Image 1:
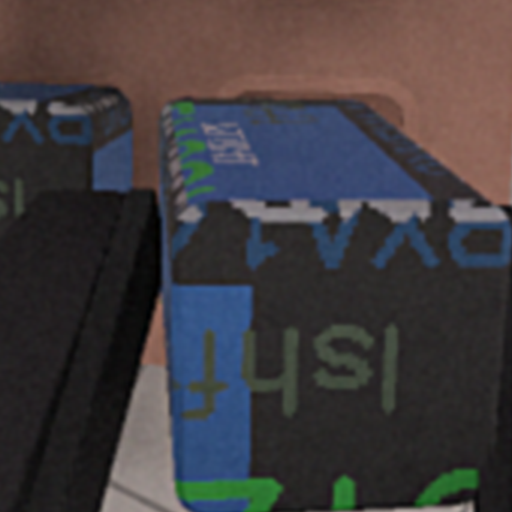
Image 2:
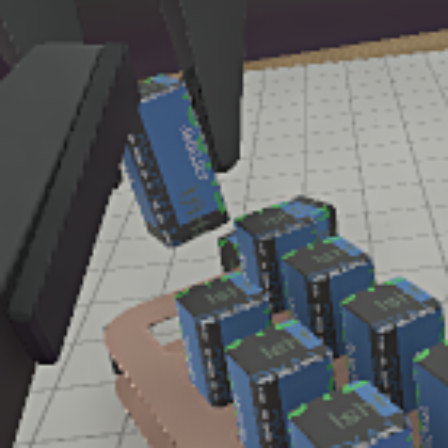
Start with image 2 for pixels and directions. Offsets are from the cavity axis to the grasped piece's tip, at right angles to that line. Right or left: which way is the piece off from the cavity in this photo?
It's off to the right.
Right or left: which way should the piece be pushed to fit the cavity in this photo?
It should be pushed to the left.
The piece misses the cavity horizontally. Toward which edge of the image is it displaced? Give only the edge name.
right
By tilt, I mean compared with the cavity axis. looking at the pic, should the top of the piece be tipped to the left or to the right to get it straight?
right
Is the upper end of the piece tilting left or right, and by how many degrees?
Left, 8 degrees
